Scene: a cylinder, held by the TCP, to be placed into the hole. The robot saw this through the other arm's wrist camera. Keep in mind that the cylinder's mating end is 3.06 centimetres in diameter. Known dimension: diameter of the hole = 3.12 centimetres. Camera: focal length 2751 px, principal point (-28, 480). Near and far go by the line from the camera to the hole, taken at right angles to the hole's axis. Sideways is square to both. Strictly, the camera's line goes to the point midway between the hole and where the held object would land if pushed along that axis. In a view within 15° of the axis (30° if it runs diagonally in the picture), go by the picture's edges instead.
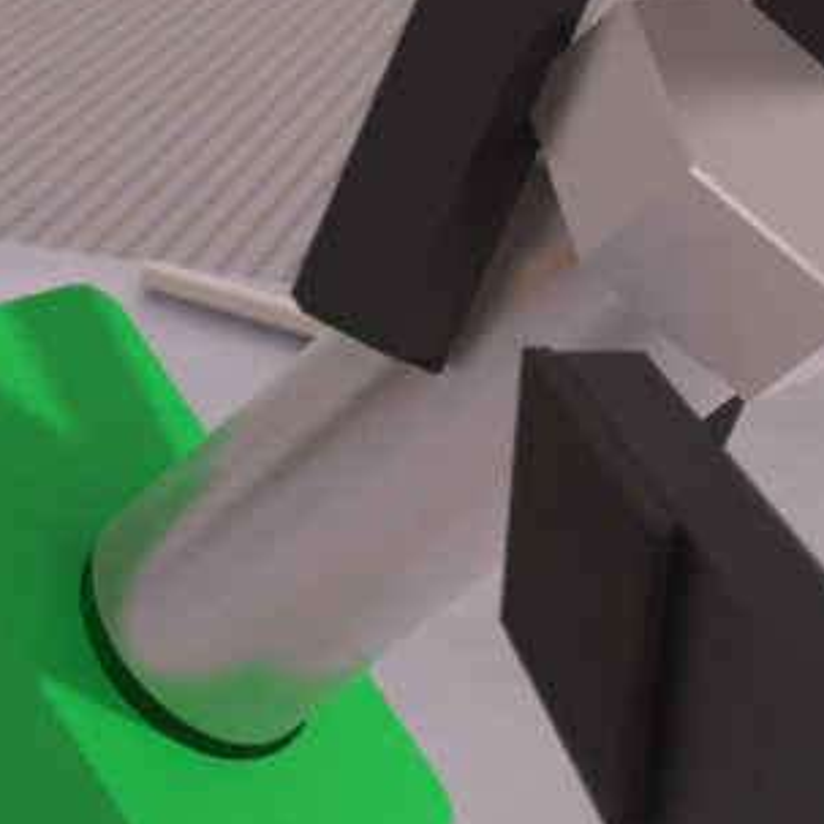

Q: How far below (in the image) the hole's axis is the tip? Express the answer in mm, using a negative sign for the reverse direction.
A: -1
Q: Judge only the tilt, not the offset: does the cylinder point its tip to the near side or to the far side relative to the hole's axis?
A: near side
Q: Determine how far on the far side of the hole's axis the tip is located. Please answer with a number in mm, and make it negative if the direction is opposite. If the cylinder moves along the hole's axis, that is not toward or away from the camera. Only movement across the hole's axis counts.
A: -1
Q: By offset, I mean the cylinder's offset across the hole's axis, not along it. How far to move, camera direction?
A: 1 mm away from the camera.
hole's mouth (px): (199, 636)
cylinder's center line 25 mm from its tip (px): (349, 503)
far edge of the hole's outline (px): (265, 575)
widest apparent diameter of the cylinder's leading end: 276 px
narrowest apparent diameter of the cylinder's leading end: 166 px
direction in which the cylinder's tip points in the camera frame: [-0.56, 0.54, 0.63]
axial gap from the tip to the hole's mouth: 3 mm
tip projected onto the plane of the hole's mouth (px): (190, 634)
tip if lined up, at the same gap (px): (212, 624)
